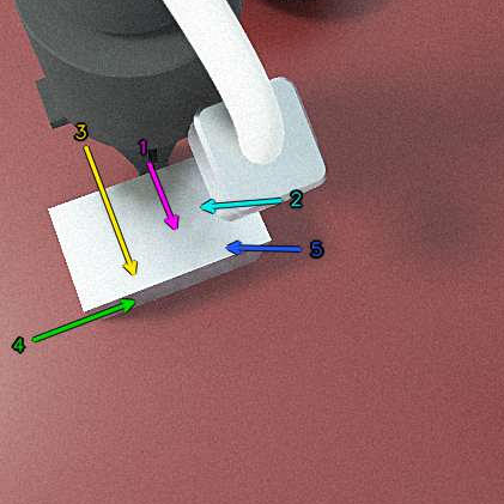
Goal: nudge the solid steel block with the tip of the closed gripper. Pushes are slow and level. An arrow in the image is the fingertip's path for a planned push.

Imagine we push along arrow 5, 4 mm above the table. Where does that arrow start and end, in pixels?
From [299, 249] to [229, 247]

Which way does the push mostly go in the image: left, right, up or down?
left

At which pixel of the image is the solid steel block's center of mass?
[160, 237]

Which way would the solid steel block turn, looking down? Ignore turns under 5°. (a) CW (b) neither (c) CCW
b
